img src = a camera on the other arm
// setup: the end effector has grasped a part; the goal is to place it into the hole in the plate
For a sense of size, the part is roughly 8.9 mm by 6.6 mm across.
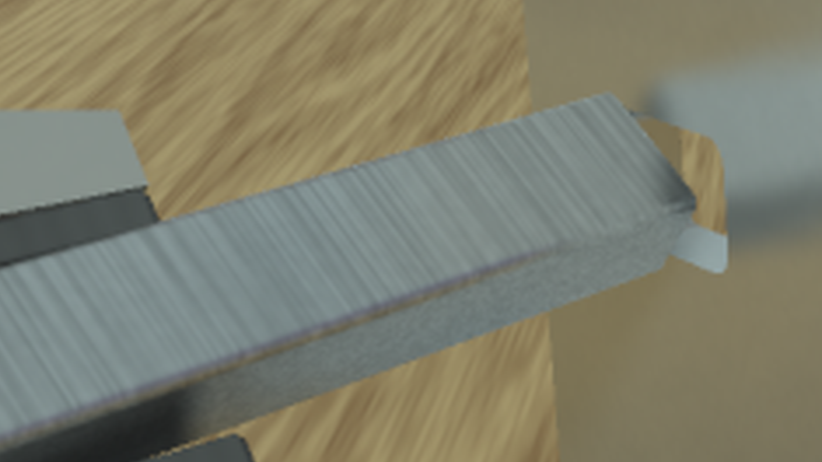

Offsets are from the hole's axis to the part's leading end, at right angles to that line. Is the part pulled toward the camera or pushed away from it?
pushed
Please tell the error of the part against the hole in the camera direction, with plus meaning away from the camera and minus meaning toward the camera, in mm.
+2 mm
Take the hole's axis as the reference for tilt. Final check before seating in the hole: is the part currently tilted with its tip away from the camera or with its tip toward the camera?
It is tilted with its tip 8° away from the camera.
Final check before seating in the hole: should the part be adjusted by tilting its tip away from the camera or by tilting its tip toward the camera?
It should be adjusted by tilting its tip 8° toward the camera.
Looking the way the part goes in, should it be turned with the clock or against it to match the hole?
Against it
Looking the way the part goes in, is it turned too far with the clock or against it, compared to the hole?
With it
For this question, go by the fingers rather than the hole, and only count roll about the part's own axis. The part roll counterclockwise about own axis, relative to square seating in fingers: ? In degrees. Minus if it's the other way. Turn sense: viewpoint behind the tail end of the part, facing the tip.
15
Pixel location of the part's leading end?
(637, 179)
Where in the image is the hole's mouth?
(672, 190)
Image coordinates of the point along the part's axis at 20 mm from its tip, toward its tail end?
(344, 276)
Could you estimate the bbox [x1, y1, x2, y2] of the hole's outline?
[618, 106, 729, 278]
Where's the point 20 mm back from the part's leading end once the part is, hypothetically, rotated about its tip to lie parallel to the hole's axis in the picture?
(313, 261)
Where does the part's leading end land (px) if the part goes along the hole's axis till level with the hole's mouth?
(650, 176)
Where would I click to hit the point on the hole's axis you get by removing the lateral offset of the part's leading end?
(659, 194)
